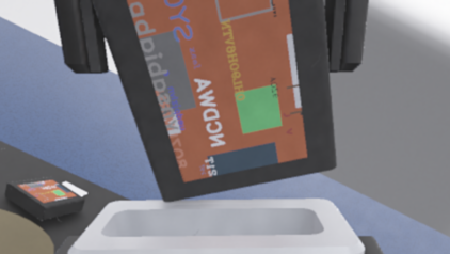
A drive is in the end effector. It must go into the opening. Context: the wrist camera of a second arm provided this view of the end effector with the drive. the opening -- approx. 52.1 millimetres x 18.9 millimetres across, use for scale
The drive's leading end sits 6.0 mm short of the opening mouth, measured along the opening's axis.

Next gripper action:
Swing the drive's tail end 12° right and 9° to the far side, pivoting on its leading end. Shift the drive 9.0 mm left and 21.1 mm to the near side. Then slide it straight in.
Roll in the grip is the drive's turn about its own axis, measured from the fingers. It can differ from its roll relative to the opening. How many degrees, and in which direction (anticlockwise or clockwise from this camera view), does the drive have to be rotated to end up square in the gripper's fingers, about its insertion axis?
4°, anticlockwise
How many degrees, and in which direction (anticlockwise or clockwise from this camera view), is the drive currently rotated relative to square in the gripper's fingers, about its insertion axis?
4°, clockwise
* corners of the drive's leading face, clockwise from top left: (168, 180), (327, 147), (338, 168), (161, 204)
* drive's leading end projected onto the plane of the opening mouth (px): (247, 195)
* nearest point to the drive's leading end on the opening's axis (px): (213, 197)
